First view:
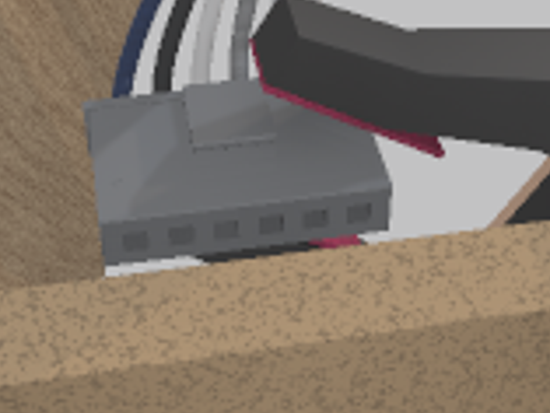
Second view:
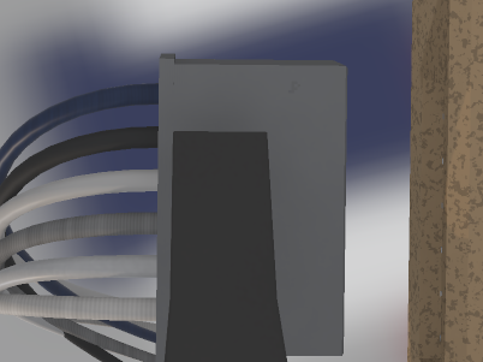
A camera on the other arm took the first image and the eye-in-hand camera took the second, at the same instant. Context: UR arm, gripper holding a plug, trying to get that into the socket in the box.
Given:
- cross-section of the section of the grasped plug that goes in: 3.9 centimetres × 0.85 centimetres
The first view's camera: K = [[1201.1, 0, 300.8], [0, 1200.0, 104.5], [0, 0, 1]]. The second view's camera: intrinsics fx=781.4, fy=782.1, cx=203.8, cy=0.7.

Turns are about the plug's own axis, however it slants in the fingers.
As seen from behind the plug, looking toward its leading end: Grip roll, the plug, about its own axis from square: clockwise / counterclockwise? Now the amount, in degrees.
clockwise, 31°
